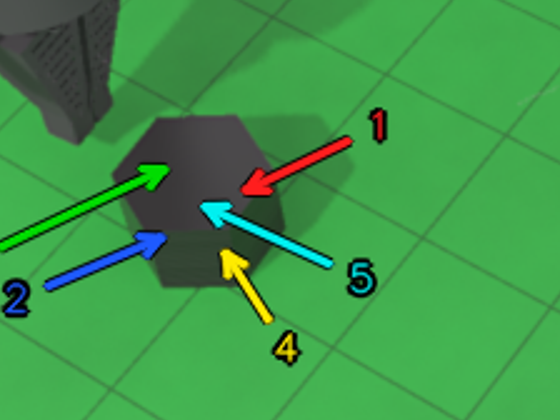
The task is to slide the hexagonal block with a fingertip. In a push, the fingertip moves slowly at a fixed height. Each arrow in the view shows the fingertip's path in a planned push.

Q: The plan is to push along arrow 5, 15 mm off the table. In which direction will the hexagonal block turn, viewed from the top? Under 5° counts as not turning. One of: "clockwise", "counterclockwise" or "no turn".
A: no turn
